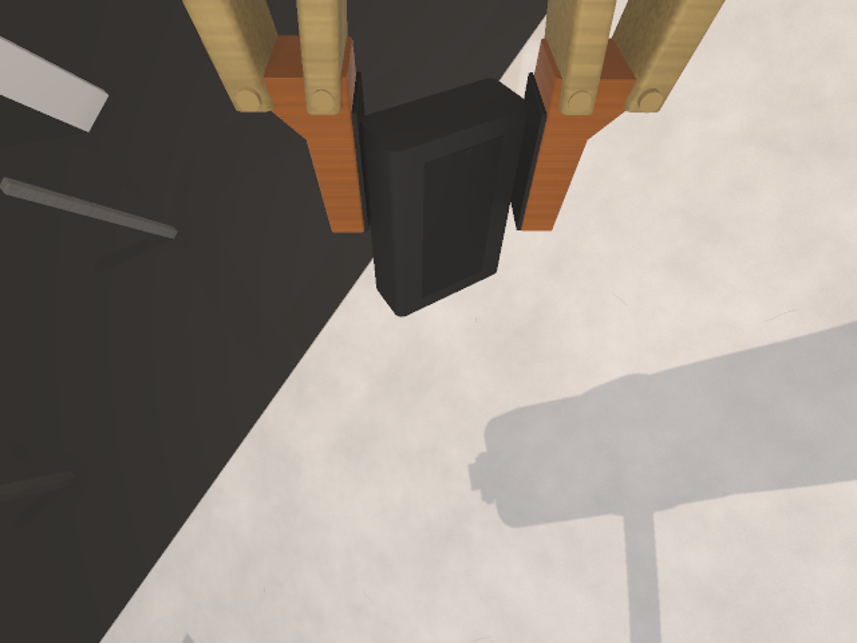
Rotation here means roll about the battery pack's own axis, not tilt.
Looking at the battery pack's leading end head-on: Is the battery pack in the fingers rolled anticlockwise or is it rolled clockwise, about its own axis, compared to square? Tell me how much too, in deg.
clockwise, 30°

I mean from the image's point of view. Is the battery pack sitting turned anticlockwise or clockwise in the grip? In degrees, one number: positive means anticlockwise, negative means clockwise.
+30

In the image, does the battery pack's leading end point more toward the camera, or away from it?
away

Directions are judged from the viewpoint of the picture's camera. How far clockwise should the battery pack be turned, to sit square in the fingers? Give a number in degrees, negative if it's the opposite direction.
+30
